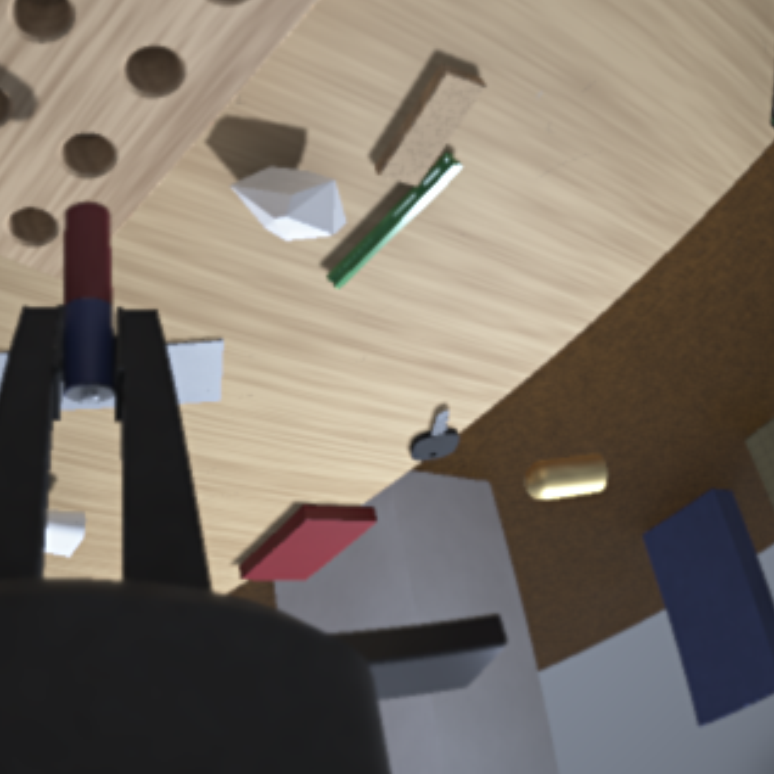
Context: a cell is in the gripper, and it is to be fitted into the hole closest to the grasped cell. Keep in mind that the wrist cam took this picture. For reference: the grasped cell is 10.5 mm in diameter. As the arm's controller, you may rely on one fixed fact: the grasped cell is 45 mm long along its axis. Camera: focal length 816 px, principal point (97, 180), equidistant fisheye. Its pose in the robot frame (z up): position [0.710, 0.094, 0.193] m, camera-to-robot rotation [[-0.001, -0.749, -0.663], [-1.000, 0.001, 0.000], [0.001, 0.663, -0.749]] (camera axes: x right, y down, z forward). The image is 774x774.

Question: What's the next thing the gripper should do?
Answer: Swing the cell's tail end 11° towards the camera, pivoting on its tip. Shift the cell 2.0 mm towards the camera. Then push it straight in.
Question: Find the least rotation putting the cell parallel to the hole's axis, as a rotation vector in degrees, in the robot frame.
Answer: [-1, 11, 0]
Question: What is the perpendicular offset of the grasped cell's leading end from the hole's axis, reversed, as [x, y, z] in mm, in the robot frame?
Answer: [2.0, 0.0, 0.0]
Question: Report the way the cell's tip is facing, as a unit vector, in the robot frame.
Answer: [0.19, 0.01, -0.98]
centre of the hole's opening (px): (87, 155)
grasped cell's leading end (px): (87, 213)
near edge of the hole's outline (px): (87, 134)
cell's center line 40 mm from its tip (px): (89, 376)
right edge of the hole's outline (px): (114, 156)
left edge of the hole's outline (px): (61, 155)
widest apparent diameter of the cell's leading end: 44 px
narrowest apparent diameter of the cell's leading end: 25 px
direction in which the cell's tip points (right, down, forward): [-0.02, -0.80, 0.61]
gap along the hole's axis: 18.1 mm
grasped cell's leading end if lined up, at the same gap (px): (87, 207)
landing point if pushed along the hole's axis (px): (87, 161)
